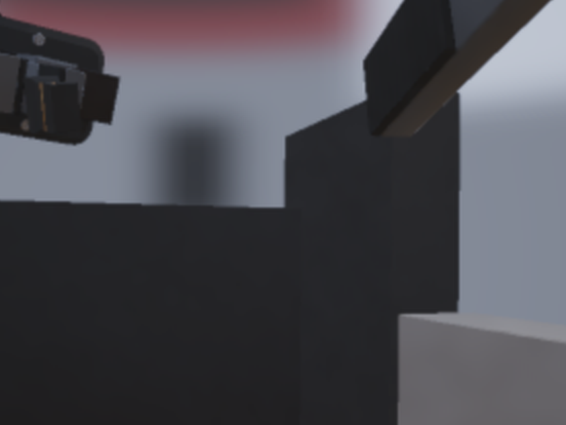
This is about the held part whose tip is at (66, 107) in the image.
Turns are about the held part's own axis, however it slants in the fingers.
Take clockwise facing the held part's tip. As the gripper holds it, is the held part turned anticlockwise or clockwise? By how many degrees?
anticlockwise, 14°
